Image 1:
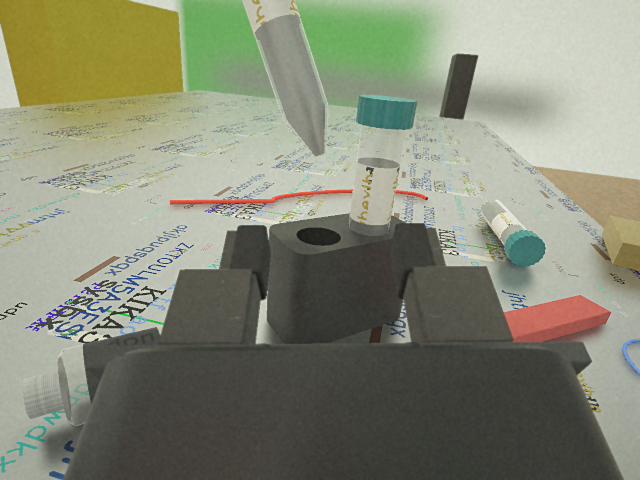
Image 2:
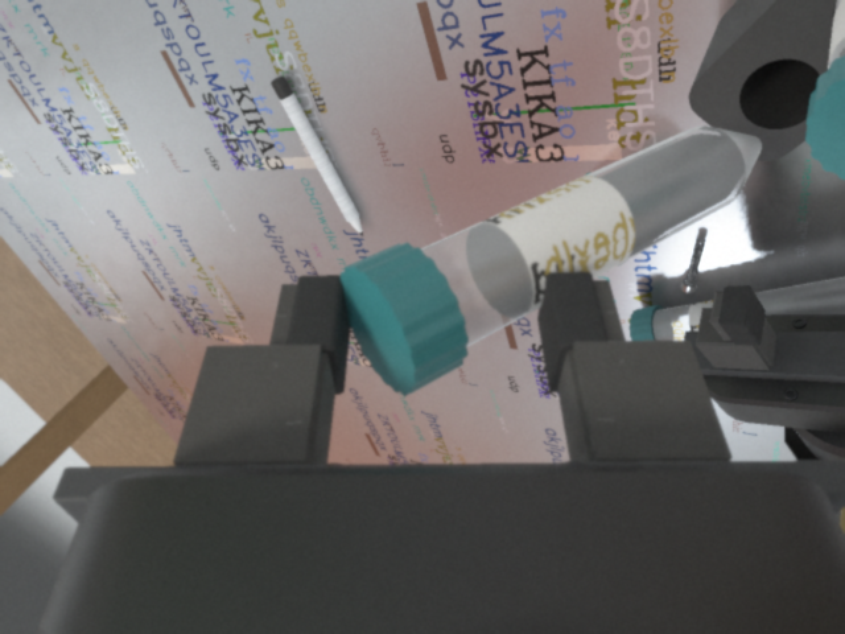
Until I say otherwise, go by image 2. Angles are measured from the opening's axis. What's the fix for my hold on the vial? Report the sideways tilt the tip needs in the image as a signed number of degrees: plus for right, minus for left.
-28°

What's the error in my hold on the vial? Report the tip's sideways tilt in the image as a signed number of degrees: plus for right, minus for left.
28°

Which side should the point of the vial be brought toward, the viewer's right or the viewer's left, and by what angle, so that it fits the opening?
The viewer's left, 28°

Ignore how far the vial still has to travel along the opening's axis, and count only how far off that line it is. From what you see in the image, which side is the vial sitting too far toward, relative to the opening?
The left

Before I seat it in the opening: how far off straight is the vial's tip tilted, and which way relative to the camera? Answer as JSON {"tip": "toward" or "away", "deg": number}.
{"tip": "away", "deg": 7}

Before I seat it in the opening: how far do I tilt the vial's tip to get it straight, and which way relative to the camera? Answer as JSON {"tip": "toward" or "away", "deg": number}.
{"tip": "toward", "deg": 7}

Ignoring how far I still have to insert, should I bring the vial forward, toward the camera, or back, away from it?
I should bring it back.

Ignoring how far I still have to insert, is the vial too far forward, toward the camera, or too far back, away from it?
It's too far forward.
